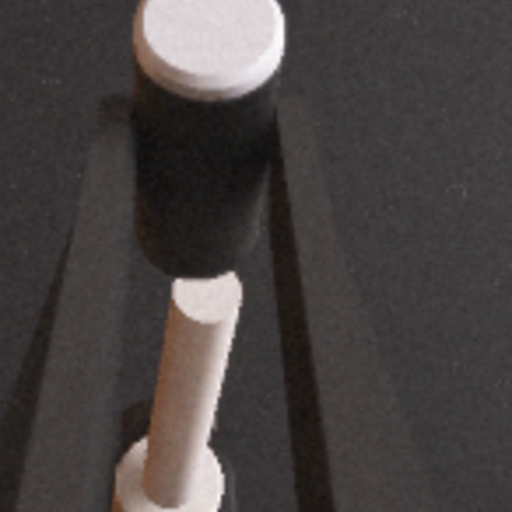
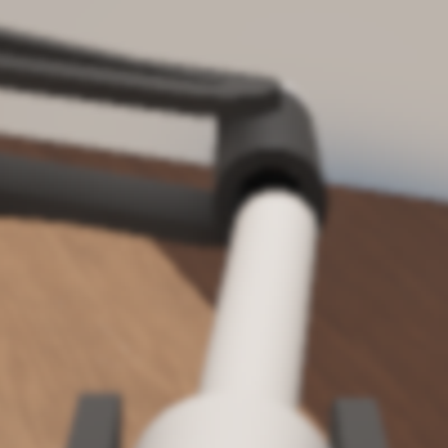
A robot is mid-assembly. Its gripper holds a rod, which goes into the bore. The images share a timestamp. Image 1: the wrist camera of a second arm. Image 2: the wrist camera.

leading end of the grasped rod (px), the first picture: (207, 291)
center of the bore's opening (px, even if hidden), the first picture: (196, 224)
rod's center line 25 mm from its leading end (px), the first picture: (188, 387)
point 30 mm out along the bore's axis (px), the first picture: (189, 336)
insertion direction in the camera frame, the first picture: [0.06, -0.65, -0.75]
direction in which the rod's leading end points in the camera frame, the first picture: [0.12, -0.71, -0.69]
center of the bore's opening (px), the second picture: (270, 203)
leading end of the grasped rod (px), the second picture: (276, 231)
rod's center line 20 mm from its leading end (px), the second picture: (263, 305)
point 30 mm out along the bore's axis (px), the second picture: (277, 287)
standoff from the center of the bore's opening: 17.0 mm
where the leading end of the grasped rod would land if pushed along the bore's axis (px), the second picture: (272, 188)
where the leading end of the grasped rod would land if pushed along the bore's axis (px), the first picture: (213, 223)

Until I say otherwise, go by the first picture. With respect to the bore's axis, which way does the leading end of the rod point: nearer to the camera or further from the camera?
further

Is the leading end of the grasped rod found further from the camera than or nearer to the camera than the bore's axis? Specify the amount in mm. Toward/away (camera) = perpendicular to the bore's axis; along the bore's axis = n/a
0.3 mm further

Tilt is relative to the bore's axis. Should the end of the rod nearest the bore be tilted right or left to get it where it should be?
left

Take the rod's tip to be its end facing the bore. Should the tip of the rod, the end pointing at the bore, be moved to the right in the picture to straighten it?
No

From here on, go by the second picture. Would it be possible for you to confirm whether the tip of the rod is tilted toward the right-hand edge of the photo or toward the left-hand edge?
It is tilted toward the right-hand edge.

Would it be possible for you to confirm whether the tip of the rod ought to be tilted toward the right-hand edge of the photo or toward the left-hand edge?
It ought to be tilted toward the left-hand edge.
